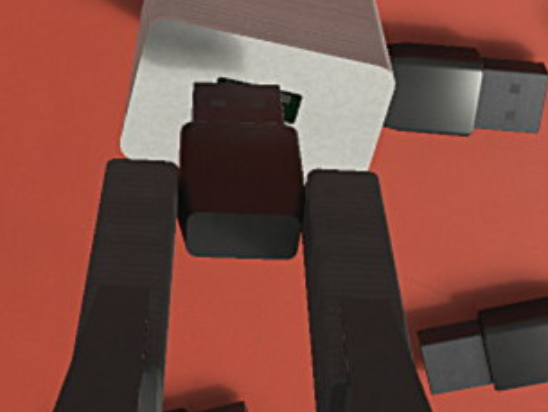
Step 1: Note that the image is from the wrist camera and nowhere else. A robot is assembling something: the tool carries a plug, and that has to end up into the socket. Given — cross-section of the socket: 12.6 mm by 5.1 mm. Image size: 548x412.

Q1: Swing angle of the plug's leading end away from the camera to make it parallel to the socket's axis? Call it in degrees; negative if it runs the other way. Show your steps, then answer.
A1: Leading end at (235,96)
30 mm back along its center line: (242,231)
If it were straight, that would be at (235,232)
The difference has a component of 0.9 px toward the camera
At about 7.41 px/mm, that's 0.9 / 7.41 = 0.1 mm
Its tail end leans asin(0.1 / 30) = 0° that way
Answer: 0

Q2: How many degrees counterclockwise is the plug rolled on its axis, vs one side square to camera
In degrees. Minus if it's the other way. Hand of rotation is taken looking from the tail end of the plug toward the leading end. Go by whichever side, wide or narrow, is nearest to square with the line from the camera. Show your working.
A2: Across its leading end, its midline runs from (192,95) to (279,98)
Square to the camera, that would run from (192,99) to (279,94)
So it's rolled about 6° clockwise
Answer: -6

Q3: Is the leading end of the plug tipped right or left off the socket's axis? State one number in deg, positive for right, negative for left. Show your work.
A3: Leading end at (235,96)
30 mm back along its center line: (242,231)
If it were straight, that would be at (235,232)
The difference has a component of 6.8 px right
At about 8.72 px/mm, that's 6.8 / 8.72 = 0.8 mm
Its tail end leans asin(0.8 / 30) = 2° that way, so its leading end points left
Answer: -2

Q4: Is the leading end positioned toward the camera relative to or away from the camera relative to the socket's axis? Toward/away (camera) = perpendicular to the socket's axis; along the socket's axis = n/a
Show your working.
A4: Leading end at (235,96), socket at (256,100)
Gap along the axis ≈ 5.3 mm
Pushed straight in, it lands at (235,77)
Its miss has a component of 23.3 px toward the camera
Scale that way ≈ 6.22 px/mm
Offset = 23.3 / 6.22 = 3.7 mm
Answer: toward

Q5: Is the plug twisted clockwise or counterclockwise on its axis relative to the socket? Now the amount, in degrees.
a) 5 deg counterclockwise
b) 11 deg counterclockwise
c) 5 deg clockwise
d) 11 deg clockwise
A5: b

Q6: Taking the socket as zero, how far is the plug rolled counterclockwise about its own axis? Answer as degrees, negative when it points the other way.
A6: 11

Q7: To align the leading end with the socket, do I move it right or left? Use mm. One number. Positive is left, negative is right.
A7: -2.9

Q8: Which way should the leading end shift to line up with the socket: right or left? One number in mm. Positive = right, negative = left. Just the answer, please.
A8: 2.9

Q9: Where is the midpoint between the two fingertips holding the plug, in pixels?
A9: (240,200)

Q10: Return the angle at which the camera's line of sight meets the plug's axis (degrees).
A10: 30
